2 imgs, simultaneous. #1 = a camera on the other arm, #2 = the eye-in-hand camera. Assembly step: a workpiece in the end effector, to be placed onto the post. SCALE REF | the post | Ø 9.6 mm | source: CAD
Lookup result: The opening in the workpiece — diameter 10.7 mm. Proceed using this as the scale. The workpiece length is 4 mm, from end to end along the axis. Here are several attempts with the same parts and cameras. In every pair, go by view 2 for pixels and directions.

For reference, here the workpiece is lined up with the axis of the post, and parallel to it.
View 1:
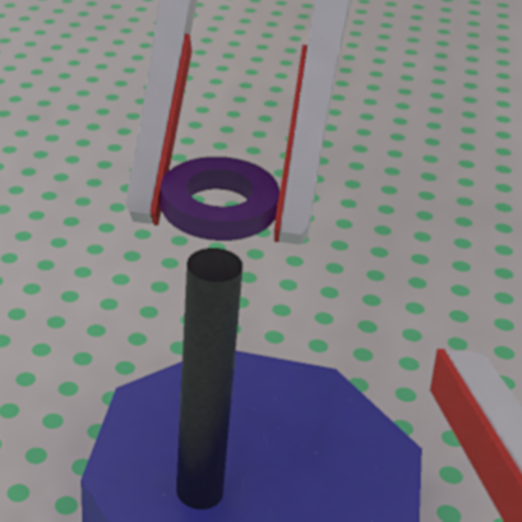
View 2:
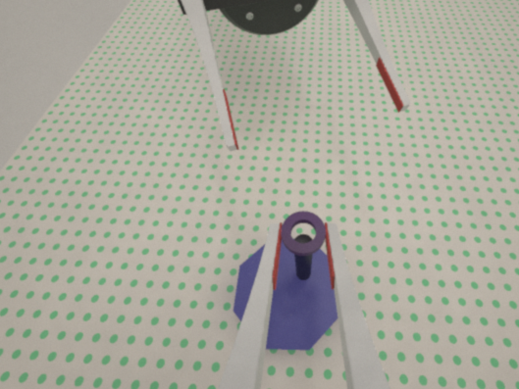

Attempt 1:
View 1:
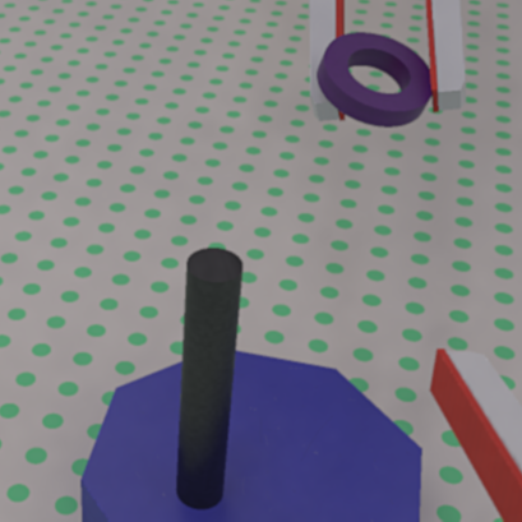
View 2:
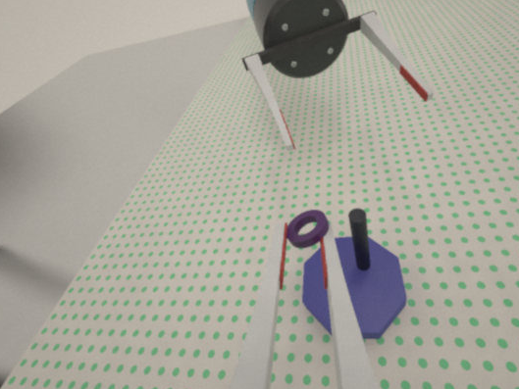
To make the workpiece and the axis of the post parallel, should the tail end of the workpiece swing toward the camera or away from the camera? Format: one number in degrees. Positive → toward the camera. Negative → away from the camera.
15

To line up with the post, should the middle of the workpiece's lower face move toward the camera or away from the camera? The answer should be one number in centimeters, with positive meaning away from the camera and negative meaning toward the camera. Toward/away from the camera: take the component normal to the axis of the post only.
2.05

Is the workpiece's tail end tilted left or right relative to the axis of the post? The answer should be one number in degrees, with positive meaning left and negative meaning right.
12
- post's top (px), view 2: (357, 215)
